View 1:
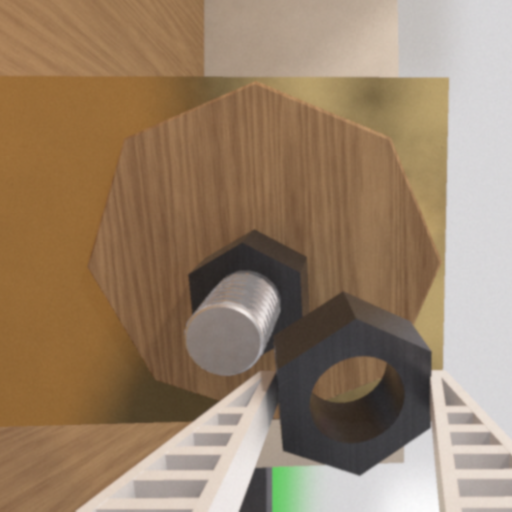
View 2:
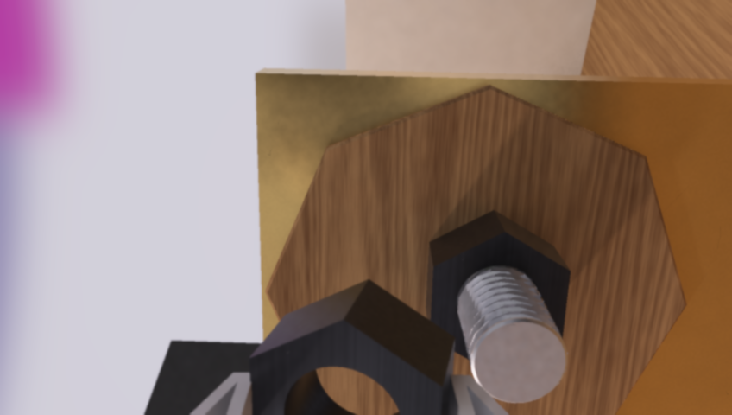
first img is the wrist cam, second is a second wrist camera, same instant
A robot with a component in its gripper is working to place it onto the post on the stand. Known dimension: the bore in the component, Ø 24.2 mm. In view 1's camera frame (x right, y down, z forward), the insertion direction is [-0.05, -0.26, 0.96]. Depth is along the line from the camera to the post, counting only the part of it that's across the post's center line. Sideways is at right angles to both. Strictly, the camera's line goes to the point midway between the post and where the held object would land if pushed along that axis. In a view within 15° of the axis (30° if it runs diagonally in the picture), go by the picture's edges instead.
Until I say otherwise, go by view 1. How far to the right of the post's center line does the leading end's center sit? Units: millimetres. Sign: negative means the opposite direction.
+35.1
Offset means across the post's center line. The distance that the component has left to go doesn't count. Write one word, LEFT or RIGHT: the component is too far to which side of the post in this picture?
RIGHT
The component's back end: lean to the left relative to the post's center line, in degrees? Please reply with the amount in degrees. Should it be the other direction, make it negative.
-12
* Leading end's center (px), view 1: (345, 364)
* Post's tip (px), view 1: (223, 341)
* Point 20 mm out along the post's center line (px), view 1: (204, 373)
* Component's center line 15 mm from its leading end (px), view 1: (354, 390)
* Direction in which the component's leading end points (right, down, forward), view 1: [-0.26, -0.27, 0.93]
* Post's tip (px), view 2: (519, 363)
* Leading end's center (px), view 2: (366, 369)
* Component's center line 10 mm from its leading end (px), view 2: (355, 393)
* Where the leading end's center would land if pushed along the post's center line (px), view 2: (368, 346)
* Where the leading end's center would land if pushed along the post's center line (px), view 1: (346, 348)
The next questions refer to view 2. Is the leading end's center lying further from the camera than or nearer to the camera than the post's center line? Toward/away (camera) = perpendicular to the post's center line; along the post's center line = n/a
Nearer
